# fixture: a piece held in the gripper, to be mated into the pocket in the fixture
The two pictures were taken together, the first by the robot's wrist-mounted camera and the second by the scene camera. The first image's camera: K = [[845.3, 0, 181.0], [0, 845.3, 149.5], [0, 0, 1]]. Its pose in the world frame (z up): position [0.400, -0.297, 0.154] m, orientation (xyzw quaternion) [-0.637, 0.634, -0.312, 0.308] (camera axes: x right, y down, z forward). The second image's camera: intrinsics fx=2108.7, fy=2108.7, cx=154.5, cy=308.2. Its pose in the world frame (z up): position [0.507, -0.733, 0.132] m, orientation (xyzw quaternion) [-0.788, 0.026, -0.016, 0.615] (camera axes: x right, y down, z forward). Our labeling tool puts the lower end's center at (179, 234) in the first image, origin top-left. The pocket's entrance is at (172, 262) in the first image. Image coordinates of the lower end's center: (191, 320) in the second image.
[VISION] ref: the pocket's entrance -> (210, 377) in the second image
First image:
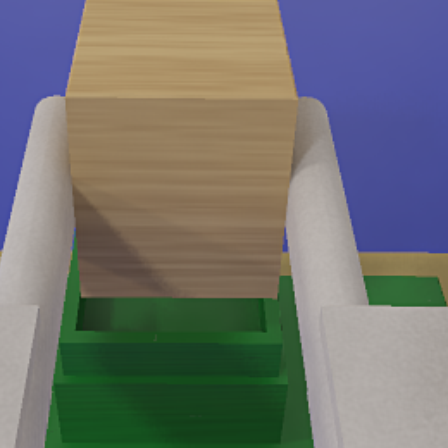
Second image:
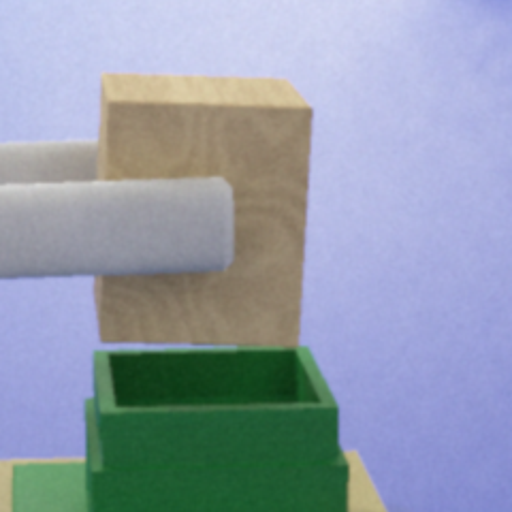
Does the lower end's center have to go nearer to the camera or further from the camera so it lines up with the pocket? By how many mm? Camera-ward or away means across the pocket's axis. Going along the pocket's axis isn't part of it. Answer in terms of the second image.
2.1 mm further
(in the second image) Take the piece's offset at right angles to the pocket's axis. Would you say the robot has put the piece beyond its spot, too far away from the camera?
No
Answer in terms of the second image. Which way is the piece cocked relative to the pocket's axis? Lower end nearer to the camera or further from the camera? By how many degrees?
0 degrees
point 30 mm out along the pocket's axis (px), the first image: (172, 166)
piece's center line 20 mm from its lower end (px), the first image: (180, 164)
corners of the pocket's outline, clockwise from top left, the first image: (91, 203), (254, 204), (267, 332), (75, 331)
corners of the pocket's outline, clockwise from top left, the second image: (107, 353), (295, 349), (321, 403), (115, 407)
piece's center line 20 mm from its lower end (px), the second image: (196, 228)
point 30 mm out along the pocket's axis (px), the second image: (210, 241)
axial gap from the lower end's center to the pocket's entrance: 13.2 mm
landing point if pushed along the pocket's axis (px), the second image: (192, 379)
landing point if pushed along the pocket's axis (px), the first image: (179, 274)
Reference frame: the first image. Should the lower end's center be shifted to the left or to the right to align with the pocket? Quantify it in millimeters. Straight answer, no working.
1.7 mm left
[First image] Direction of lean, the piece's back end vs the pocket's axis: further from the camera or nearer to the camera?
further
